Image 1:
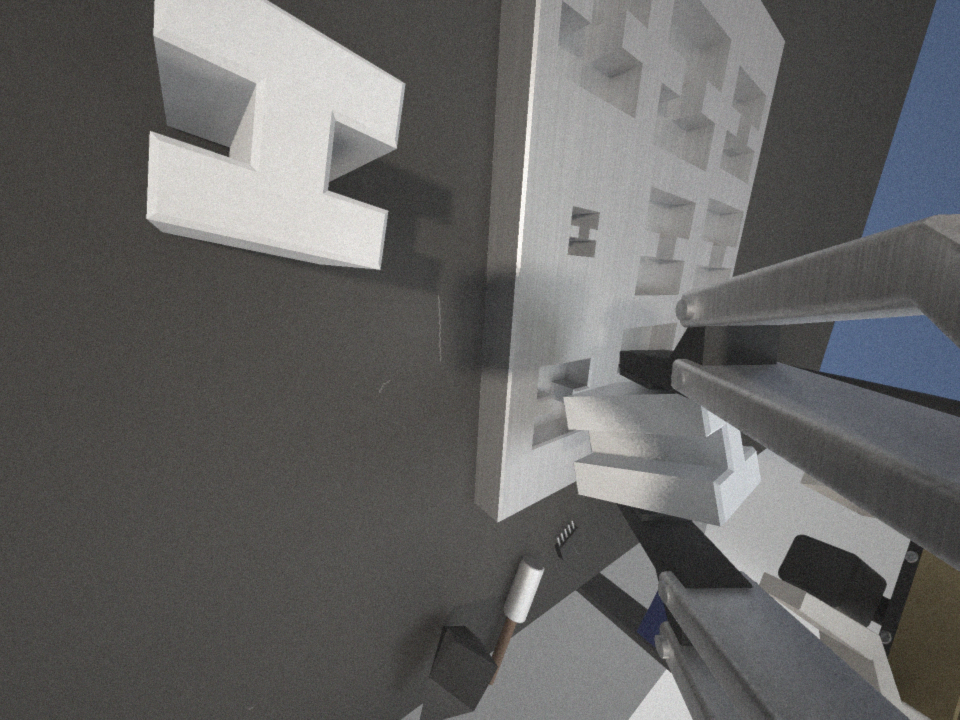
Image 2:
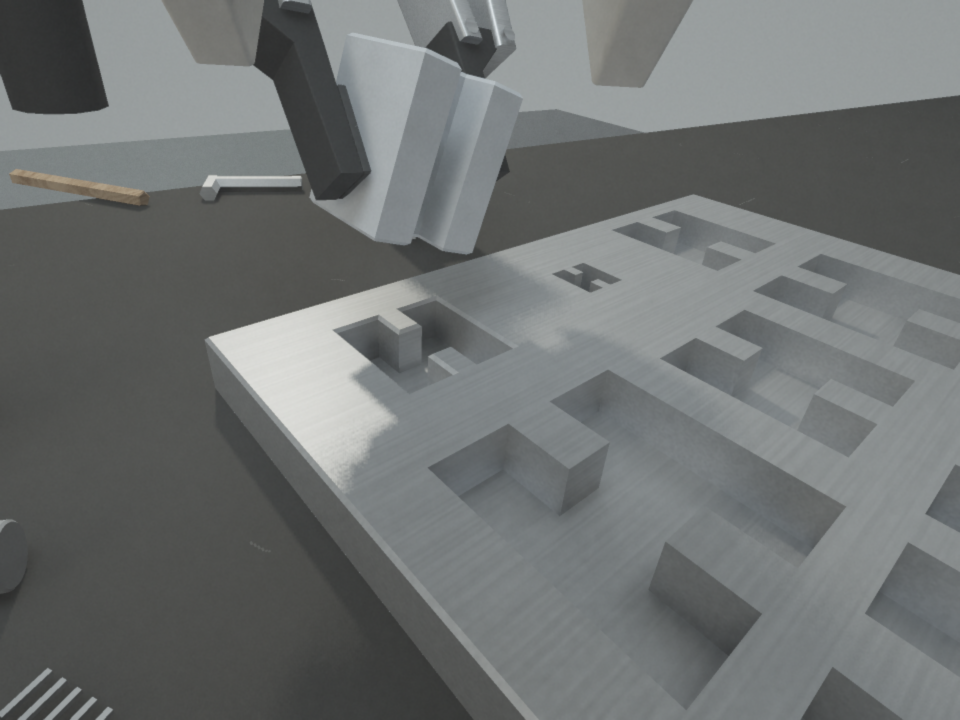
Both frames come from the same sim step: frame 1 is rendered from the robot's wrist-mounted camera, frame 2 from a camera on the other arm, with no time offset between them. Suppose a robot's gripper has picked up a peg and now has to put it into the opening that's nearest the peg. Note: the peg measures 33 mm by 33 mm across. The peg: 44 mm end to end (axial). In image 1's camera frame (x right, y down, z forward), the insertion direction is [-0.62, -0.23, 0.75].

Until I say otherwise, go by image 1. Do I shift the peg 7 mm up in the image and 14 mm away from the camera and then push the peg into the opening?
Not yet. Swing the peg's tail end 18° down in the image and 8° away from the camera, pivoting on its leading end. Then make that move, and push it straight in.
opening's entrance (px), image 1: (564, 401)
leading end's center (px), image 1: (596, 433)
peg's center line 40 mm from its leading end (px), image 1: (720, 441)
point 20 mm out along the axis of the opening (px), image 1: (603, 416)
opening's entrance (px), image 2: (424, 337)
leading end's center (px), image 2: (390, 228)
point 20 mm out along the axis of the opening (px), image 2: (425, 273)
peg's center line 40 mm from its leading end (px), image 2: (433, 77)
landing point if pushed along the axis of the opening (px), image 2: (392, 315)
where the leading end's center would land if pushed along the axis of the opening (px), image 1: (540, 408)
